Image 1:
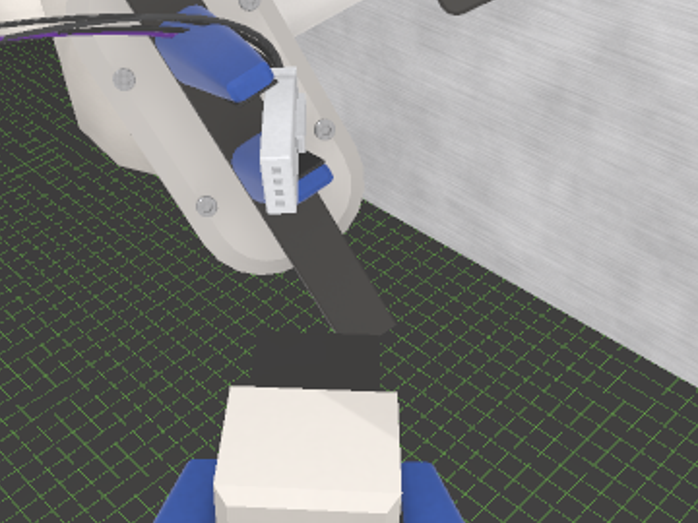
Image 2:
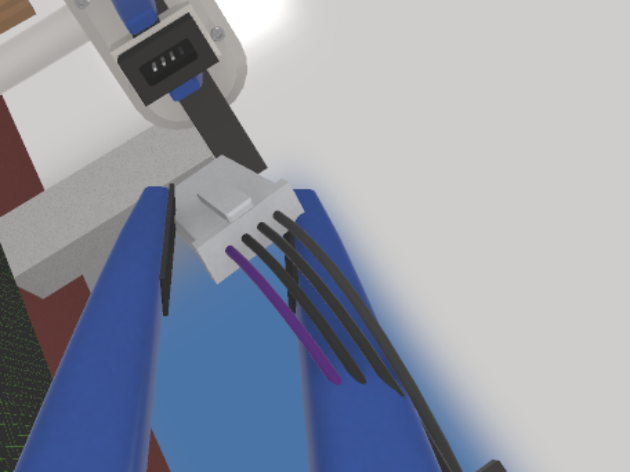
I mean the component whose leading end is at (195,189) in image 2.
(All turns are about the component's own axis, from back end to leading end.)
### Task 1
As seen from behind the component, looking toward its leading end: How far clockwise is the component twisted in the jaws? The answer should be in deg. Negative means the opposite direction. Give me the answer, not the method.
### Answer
-30
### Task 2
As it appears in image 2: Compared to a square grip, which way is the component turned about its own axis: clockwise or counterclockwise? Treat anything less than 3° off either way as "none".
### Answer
Counterclockwise
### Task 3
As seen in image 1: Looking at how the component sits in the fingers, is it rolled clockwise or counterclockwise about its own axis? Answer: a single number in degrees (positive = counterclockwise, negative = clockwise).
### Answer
-30
